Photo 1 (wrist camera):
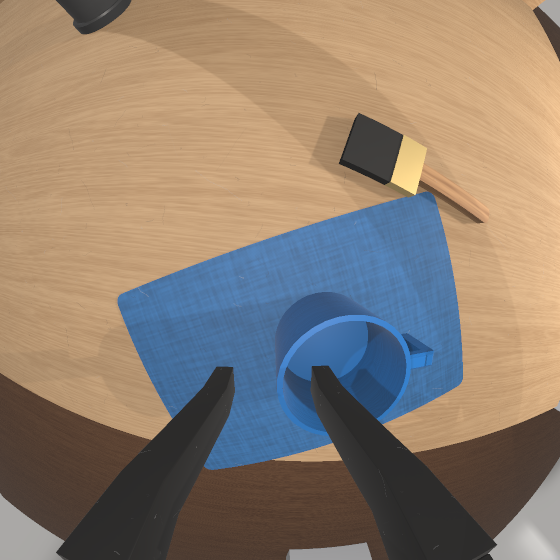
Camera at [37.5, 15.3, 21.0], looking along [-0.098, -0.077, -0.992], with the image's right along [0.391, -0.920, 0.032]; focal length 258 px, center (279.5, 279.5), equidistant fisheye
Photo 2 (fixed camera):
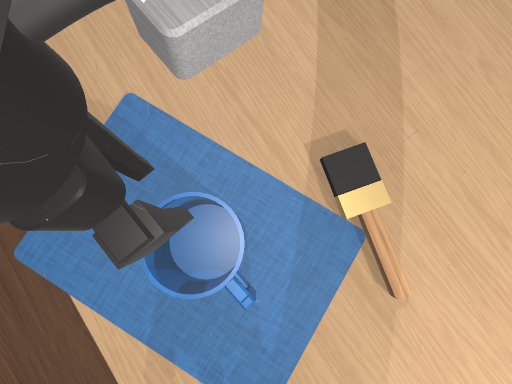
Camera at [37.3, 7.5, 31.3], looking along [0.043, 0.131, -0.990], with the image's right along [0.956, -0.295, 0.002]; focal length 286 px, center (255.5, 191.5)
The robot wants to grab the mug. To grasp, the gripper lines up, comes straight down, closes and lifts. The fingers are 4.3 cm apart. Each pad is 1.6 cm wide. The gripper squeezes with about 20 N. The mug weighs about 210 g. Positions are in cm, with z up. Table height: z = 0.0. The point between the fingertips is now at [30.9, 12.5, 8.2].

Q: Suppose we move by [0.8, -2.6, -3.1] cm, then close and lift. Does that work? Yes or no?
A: No
